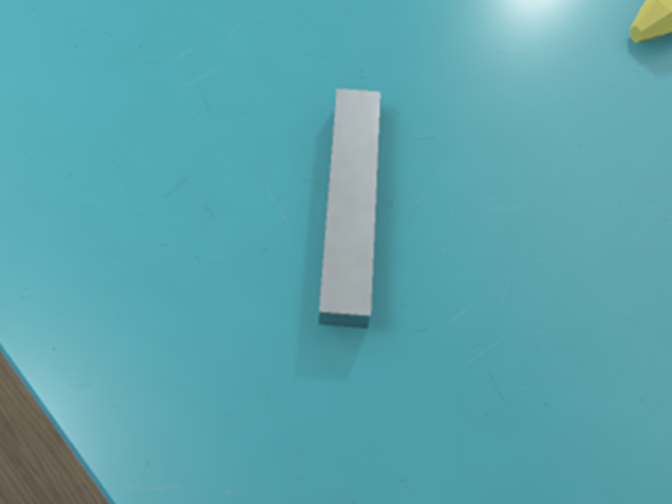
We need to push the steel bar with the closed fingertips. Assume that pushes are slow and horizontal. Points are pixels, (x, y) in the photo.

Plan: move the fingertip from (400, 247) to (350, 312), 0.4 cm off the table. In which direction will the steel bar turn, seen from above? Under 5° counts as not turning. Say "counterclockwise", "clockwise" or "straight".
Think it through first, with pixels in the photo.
In the photo, it goes mostly down.
The center of mass is at (351, 200).
The push's line passes right of the center of mass.
Pushing down, right of the center of mass, turns it clockwise.
Answer: clockwise
